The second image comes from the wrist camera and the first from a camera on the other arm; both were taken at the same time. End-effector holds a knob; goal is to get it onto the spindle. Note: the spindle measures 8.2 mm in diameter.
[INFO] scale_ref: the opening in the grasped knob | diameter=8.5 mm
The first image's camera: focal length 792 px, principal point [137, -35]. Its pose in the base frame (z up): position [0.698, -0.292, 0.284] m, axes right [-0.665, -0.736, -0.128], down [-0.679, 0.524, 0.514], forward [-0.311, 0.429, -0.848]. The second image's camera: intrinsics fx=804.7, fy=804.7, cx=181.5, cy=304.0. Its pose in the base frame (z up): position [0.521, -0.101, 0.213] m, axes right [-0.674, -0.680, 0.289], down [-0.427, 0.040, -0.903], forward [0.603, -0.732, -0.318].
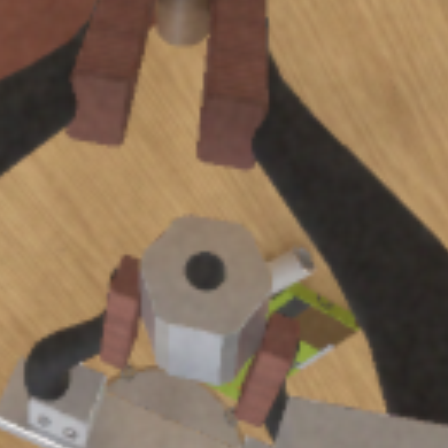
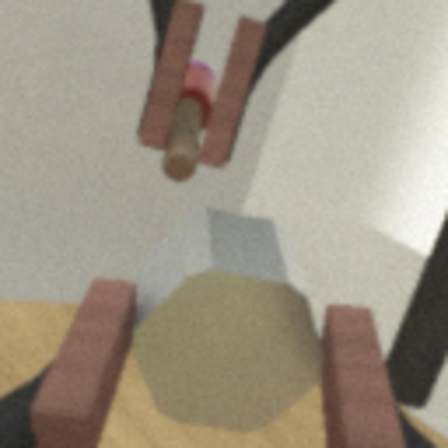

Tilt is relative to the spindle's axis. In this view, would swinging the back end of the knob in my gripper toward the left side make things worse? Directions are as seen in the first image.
No
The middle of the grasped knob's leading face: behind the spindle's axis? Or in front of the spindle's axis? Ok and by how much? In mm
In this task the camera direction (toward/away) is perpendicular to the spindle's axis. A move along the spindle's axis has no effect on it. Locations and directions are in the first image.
in front, 3.3 mm
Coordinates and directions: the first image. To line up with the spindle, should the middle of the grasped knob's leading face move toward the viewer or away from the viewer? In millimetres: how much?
away, 3.3 mm
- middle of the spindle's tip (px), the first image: [181, 33]
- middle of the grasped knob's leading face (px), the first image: [205, 271]
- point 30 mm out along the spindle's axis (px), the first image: [169, 151]
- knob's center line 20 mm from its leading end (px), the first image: [203, 318]
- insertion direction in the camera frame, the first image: [0.03, -0.76, -0.64]
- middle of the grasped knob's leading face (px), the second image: [221, 283]
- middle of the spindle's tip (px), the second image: [178, 166]
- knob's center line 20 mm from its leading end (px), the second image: [228, 348]
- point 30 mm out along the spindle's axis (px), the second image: [170, 213]
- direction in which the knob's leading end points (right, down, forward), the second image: [-0.01, -0.48, 0.88]
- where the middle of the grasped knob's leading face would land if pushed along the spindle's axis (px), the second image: [223, 164]
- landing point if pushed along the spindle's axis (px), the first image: [242, 58]
